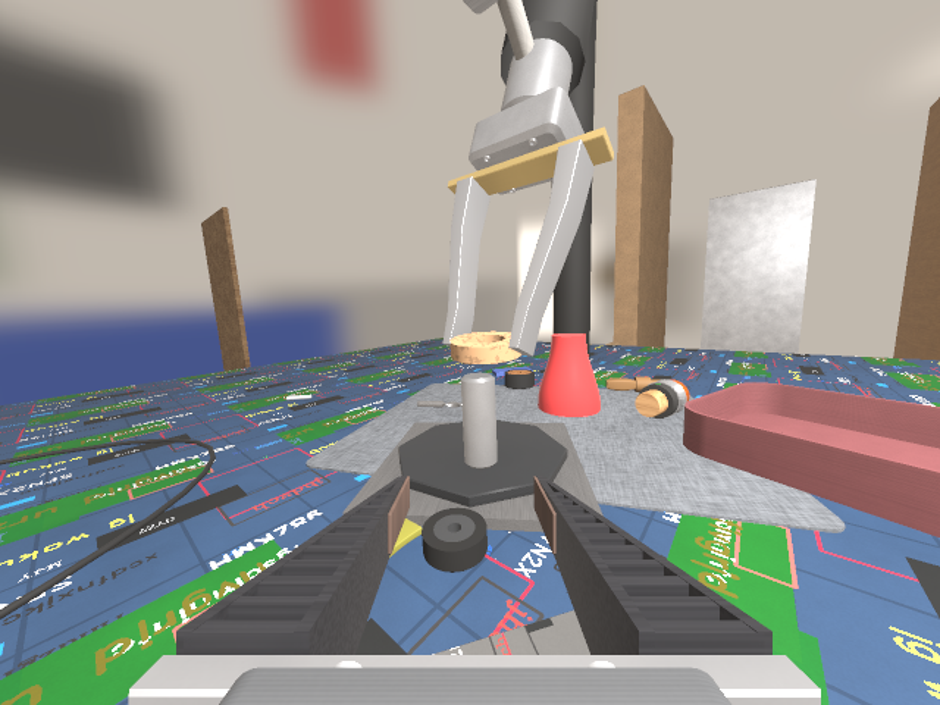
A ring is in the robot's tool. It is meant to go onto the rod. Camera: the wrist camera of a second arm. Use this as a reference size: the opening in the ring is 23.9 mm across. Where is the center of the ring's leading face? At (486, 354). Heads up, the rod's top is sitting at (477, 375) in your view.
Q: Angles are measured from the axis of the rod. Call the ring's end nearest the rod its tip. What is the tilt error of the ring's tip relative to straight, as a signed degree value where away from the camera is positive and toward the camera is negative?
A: +6.0°

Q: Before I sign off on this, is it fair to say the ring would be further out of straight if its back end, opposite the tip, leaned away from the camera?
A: No

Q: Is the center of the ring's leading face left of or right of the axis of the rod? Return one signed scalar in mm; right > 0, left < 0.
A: +6

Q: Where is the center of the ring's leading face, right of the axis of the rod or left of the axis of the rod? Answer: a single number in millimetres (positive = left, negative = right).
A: -6

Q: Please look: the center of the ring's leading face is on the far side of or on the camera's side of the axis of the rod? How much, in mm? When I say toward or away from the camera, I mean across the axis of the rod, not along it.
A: Can't tell exactly from this view: somewhere between 4 mm to the camera's side and 13 mm to the far side. A closer look or another angle would help.
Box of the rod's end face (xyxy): [463, 372, 491, 378]
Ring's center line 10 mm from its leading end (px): (485, 338)
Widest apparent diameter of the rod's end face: 27 px
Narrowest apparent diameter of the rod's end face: 6 px
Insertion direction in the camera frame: [0.04, 0.99, 0.15]
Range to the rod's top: 20.7 cm
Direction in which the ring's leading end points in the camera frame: [0.06, 0.97, 0.25]
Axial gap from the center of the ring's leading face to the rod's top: 12 mm
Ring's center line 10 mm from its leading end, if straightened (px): (485, 338)
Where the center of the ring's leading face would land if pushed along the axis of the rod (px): (487, 373)
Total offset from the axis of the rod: 7 mm
